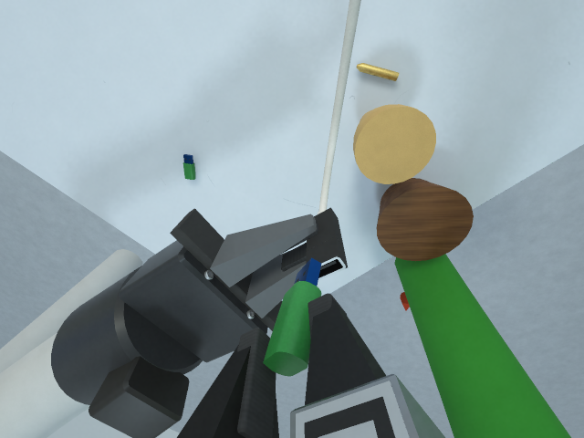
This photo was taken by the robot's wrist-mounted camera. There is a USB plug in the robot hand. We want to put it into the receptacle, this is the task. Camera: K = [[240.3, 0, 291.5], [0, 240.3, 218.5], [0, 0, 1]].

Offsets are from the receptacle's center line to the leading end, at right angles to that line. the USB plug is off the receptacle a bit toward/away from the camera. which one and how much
toward, 4.9 mm

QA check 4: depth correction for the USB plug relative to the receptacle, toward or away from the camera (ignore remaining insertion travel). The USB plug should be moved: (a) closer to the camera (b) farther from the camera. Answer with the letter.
b

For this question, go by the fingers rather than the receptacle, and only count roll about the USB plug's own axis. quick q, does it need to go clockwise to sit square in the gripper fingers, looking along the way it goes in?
yes

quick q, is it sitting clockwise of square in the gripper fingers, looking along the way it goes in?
no

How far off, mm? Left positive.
7.0 mm

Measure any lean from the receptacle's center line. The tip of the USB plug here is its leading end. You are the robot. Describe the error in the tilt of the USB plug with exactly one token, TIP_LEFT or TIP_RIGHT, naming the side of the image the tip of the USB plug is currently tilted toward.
TIP_RIGHT

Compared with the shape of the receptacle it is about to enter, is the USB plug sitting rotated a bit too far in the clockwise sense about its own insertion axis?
No

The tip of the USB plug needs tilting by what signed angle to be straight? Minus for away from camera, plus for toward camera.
-7°

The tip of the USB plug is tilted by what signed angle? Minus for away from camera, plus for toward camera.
+7°

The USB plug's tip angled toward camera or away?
toward
